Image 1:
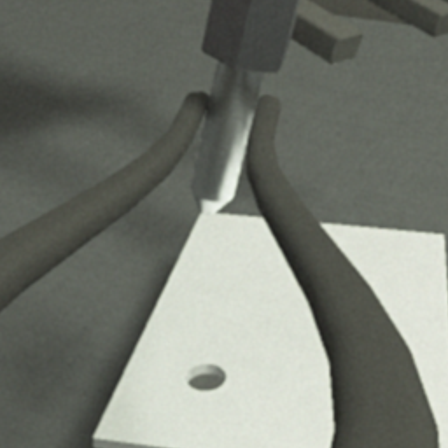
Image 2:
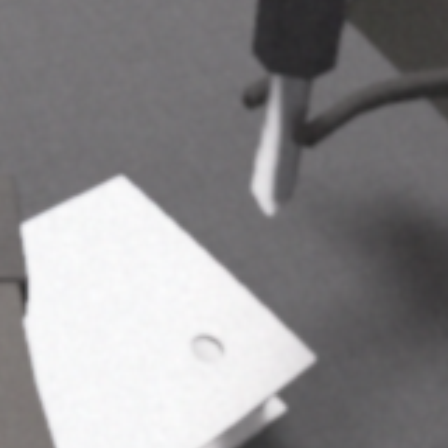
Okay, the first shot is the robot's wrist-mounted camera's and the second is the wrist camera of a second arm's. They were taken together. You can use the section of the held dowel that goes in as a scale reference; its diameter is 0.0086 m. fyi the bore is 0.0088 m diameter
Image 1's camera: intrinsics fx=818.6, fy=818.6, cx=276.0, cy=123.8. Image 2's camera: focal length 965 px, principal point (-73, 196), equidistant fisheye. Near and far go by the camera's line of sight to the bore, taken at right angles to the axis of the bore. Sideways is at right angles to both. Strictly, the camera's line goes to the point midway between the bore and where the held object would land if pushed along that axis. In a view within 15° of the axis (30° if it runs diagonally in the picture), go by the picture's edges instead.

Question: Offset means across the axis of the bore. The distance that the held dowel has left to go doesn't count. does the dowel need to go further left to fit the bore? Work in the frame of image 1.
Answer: yes
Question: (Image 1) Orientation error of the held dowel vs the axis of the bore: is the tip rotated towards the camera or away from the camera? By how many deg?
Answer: 4° away
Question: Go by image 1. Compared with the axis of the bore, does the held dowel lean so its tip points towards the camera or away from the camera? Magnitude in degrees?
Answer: 4° away
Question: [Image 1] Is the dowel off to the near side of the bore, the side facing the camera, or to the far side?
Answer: near
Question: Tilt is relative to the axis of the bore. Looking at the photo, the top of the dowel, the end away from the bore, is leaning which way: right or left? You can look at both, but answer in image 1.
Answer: right
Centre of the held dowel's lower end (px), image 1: (206, 212)
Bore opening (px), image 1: (206, 377)
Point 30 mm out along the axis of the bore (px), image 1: (203, 259)
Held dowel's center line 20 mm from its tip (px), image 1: (228, 121)
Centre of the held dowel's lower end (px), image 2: (270, 210)
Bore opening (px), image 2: (207, 348)
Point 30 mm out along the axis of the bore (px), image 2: (246, 263)
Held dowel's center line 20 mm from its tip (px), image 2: (284, 124)
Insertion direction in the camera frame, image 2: [-0.06, 0.70, 0.71]
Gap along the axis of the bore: 42.8 mm
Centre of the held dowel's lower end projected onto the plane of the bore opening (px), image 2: (212, 338)
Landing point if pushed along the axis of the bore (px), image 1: (209, 387)
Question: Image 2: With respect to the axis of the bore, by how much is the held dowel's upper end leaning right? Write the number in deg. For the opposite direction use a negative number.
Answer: -11
